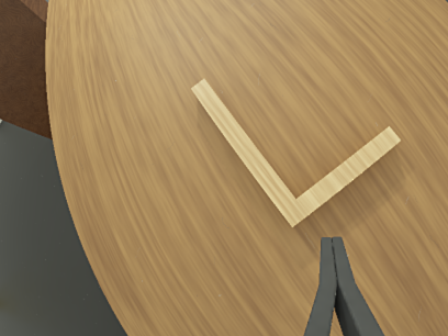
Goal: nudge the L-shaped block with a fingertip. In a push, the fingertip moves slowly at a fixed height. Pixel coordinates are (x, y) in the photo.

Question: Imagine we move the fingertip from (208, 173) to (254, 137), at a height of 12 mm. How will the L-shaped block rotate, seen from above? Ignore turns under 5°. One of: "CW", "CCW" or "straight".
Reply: CW
